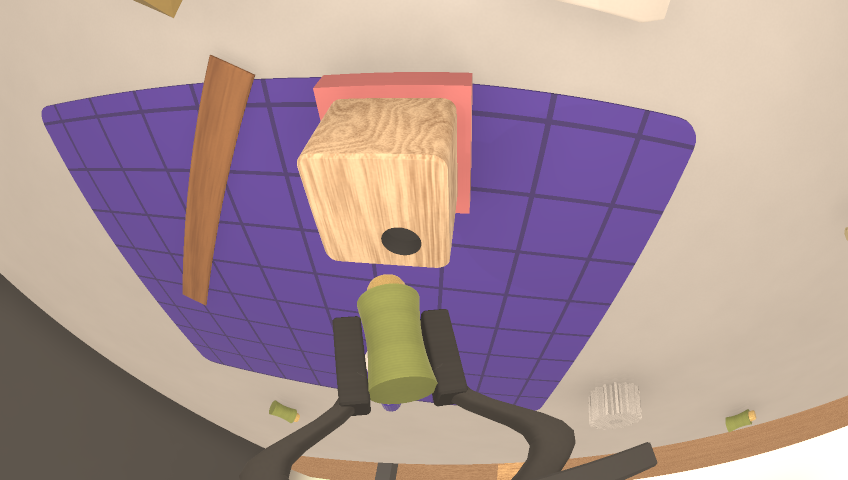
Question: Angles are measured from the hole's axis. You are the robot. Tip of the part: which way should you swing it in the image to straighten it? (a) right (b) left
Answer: a
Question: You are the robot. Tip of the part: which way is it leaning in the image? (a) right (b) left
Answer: b
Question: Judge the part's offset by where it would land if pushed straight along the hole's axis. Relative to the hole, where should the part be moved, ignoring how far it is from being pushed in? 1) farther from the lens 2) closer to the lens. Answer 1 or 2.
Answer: 2
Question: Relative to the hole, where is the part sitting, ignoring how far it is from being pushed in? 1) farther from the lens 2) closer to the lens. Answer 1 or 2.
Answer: 1
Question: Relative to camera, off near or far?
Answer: Far
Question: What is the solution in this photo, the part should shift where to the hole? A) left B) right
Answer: B
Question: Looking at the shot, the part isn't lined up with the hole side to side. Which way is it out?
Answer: Left
